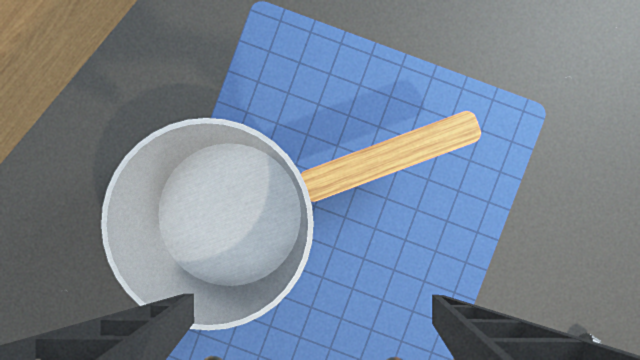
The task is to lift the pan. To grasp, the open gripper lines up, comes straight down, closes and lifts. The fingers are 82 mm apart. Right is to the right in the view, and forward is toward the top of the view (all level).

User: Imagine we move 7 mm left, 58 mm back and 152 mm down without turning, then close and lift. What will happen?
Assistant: A finger hits the pan on the way in.
